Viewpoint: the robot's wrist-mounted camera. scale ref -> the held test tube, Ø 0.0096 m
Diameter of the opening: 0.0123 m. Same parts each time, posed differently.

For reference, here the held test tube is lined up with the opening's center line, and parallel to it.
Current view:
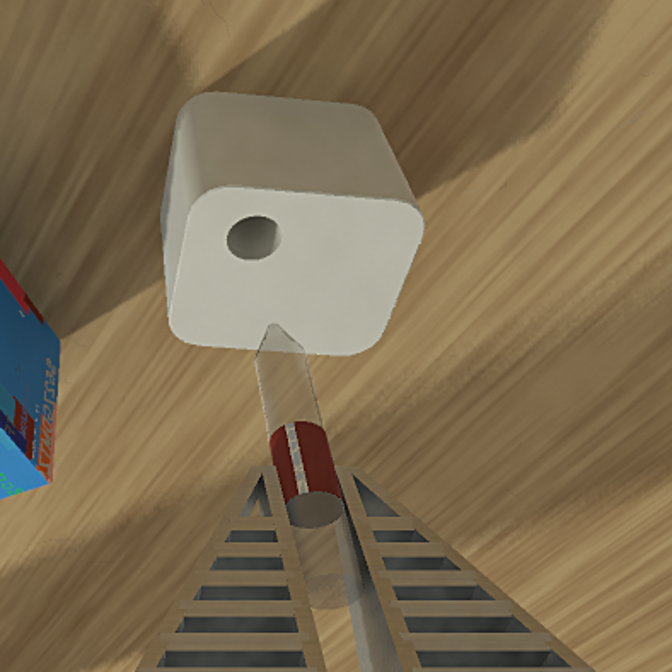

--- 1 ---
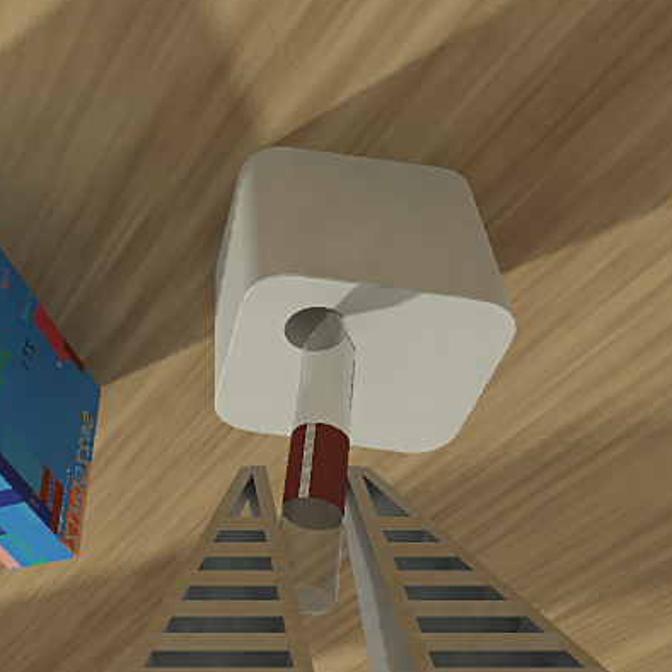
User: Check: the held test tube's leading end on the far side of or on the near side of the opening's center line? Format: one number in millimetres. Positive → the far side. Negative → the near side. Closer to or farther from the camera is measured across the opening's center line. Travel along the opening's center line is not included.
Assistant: -3.4
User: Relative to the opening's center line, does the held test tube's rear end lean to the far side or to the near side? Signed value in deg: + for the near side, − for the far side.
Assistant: -2
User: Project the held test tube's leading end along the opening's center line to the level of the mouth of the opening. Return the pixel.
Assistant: x=332, y=315
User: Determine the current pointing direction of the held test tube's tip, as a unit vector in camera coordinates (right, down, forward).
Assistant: [0.25, -0.71, 0.66]
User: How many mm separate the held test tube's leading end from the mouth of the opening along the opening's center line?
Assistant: 0.5 mm

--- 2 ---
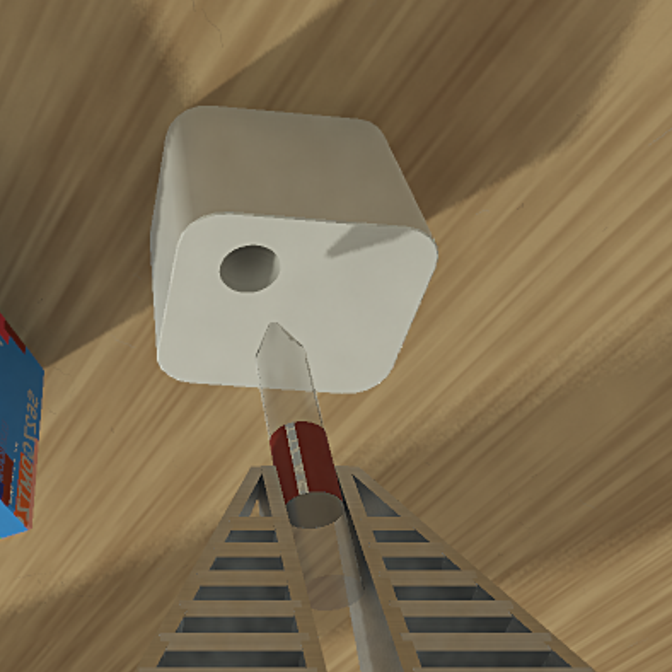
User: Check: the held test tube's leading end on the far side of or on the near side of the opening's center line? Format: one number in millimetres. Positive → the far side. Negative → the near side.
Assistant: 6.4
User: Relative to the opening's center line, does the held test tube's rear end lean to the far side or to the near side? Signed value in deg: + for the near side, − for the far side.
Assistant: -1
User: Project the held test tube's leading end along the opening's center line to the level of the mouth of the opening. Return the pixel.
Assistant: x=266, y=290
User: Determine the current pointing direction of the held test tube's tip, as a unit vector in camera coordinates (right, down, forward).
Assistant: [0.00, -0.64, 0.77]
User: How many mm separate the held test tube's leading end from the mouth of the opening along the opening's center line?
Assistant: 11.0 mm

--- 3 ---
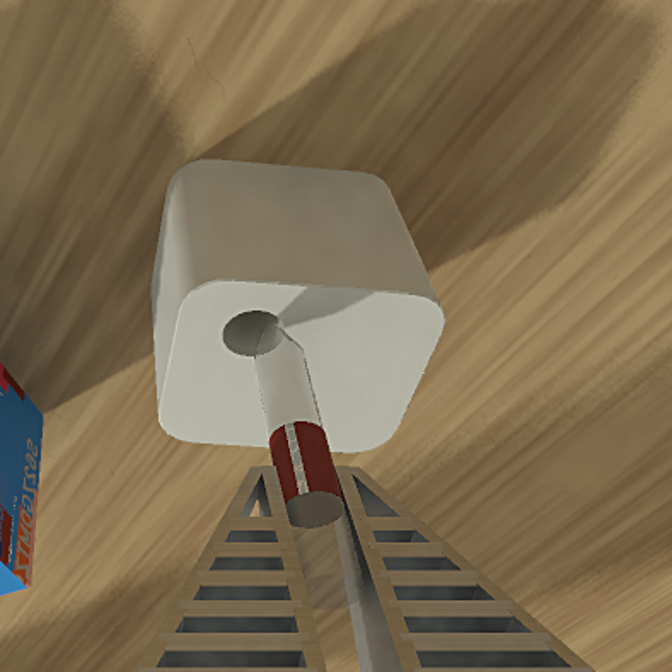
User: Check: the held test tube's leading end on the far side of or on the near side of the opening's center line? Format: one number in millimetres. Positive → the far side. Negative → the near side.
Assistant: -0.9
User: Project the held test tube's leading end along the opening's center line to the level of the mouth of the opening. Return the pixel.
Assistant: x=271, y=327
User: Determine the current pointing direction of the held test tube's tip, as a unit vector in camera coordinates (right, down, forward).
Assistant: [-0.01, -0.64, 0.77]
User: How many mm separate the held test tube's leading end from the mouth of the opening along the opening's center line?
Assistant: 0.2 mm

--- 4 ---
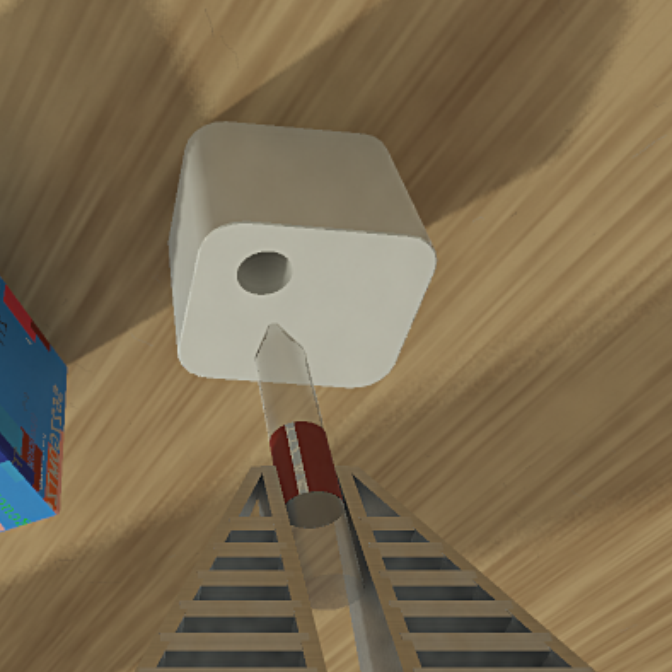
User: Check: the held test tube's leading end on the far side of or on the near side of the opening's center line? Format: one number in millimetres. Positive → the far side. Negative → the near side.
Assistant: -5.4
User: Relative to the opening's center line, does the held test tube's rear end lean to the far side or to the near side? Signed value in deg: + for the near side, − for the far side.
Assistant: 0
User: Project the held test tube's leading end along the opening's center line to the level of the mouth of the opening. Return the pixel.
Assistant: x=257, y=255
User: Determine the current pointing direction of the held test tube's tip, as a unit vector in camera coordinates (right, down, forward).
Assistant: [0.00, -0.64, 0.77]
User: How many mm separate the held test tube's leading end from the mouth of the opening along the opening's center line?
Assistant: 23.2 mm

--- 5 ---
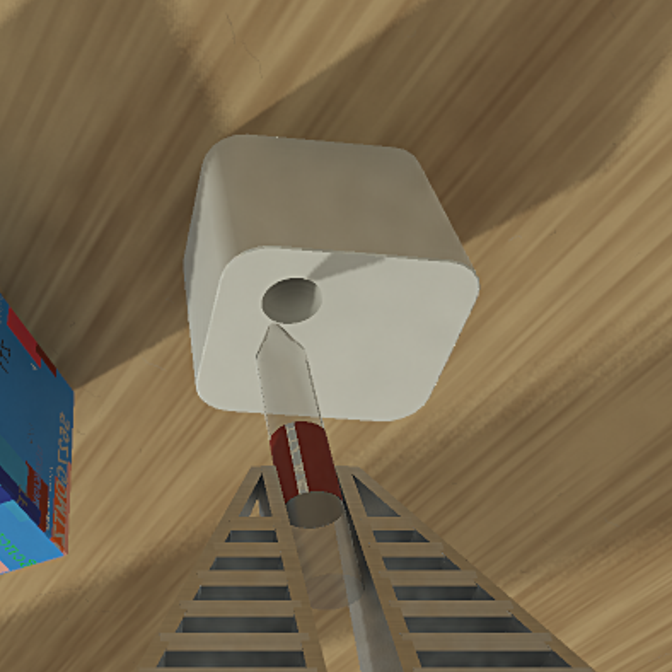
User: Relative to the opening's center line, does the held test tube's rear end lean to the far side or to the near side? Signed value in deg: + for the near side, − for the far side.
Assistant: 0
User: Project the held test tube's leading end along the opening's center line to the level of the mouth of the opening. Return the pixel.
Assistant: x=268, y=302
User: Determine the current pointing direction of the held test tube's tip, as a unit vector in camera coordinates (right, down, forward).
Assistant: [0.00, -0.64, 0.77]
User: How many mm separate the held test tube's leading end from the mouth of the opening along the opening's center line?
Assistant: 7.5 mm

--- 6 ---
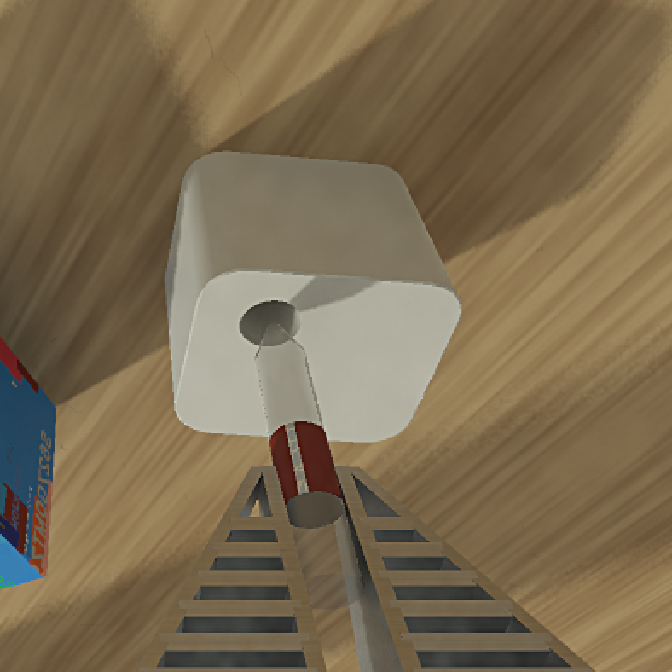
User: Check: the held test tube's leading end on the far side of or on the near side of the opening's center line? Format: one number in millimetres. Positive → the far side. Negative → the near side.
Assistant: -1.1
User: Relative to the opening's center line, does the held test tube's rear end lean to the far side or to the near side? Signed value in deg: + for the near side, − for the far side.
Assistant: 0
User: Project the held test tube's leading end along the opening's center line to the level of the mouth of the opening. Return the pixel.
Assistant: x=271, y=319
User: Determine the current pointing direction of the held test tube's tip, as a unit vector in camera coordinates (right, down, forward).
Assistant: [0.00, -0.64, 0.77]
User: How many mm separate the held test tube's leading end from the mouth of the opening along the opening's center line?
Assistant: 2.3 mm

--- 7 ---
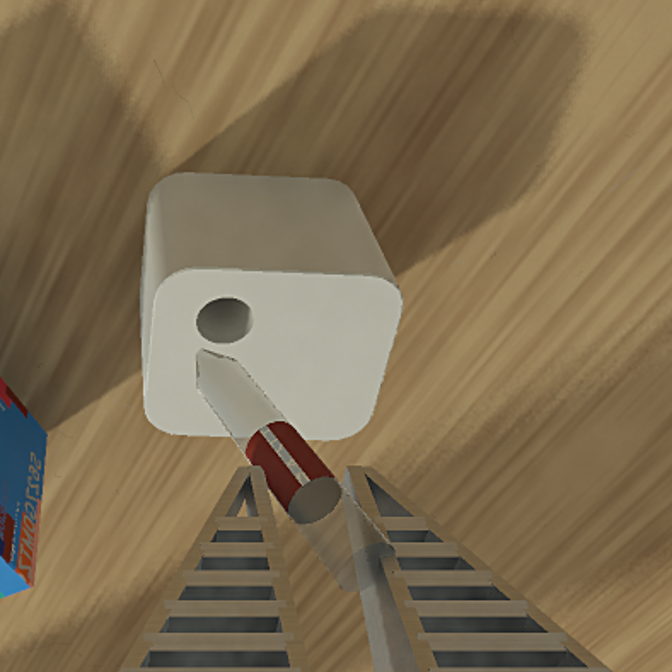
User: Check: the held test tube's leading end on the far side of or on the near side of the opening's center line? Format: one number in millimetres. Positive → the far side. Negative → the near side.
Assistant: -3.5
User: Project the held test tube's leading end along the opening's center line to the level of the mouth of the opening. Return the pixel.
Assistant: x=195, y=312
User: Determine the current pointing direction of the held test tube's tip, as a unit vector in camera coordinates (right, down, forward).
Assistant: [-0.33, -0.48, 0.81]
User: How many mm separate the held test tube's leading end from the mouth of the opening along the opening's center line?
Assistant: 14.2 mm
